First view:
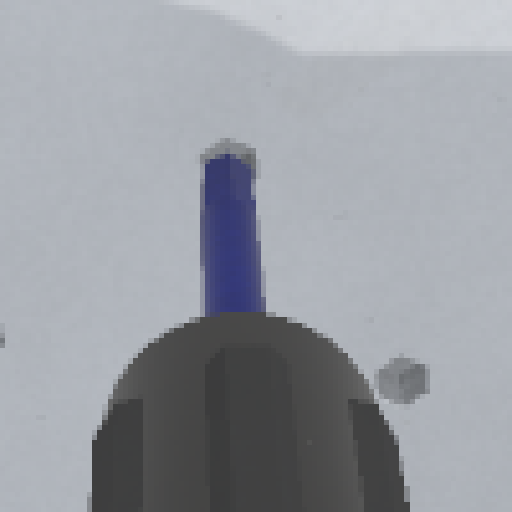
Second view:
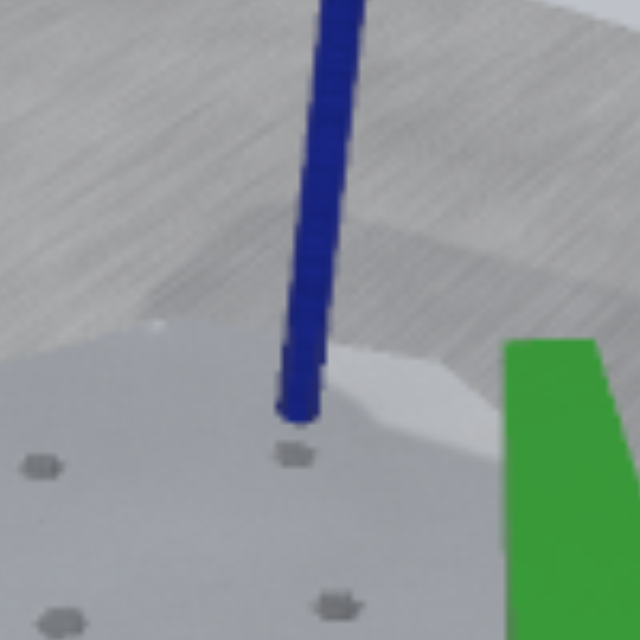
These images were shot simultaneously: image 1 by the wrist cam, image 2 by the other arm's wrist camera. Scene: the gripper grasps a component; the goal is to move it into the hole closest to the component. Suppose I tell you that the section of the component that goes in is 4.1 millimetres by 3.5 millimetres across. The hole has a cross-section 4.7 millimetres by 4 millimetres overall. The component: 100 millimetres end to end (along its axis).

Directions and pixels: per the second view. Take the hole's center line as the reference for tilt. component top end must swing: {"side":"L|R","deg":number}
{"side":"L","deg":2.0}

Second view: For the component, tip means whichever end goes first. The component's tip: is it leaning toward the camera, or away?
toward

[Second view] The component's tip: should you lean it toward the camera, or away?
away

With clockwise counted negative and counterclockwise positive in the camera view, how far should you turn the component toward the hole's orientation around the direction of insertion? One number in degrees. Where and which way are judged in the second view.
+14.0°

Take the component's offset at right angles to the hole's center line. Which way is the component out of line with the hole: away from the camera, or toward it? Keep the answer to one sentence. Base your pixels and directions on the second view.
It is out of line away from the camera.

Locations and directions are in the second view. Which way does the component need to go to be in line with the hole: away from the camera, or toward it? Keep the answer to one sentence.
It needs to go toward the camera.

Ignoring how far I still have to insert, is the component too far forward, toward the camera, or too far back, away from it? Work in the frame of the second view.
It's too far back.
